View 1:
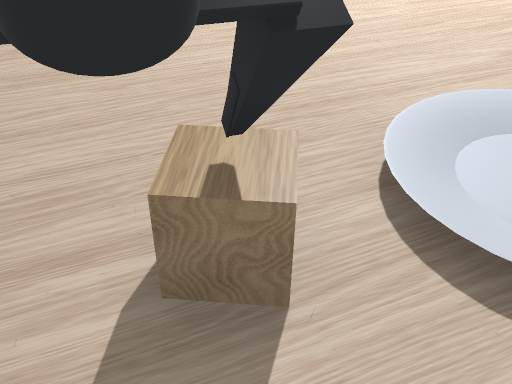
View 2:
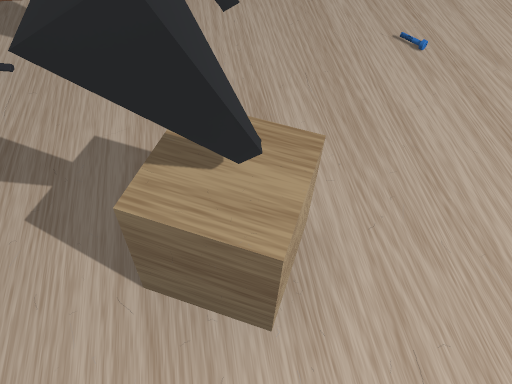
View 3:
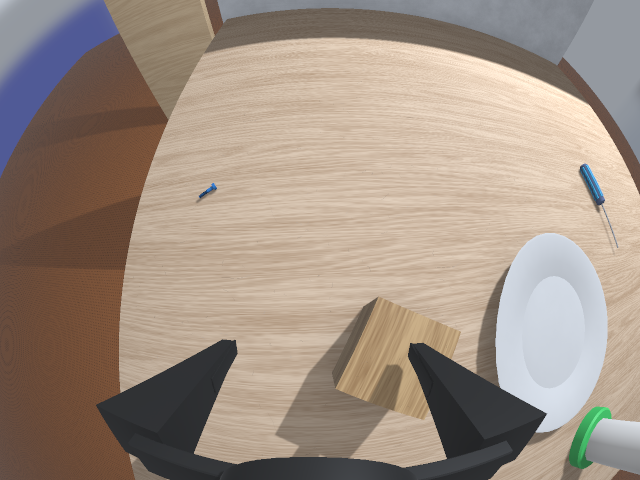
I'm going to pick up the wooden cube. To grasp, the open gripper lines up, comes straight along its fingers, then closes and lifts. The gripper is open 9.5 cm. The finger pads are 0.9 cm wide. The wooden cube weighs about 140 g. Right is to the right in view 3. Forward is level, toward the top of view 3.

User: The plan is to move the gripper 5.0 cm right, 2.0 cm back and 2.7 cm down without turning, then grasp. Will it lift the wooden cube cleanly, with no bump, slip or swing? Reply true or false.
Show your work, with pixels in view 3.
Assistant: Open fingertips: [326, 377] and [461, 366]
Their height above the table: 4.5 cm
Way in: clear.
The fingers overlap it by 2.1 cm from their tips.
Width at the pads: 6.8 cm
Once gripped, the pads press on it about 10° from head-on.
Weight: about 140 g
Center of mass: [390, 357]
The pads can hold that.
Answer: true

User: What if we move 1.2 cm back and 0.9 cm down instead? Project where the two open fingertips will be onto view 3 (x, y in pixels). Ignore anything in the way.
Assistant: [241, 366] and [404, 369]

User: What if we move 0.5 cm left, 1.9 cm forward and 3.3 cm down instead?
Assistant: [246, 317] and [385, 320]

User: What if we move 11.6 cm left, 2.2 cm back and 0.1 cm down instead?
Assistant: [97, 350] and [204, 381]

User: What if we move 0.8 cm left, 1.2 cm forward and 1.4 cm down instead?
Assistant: [232, 325] and [387, 329]
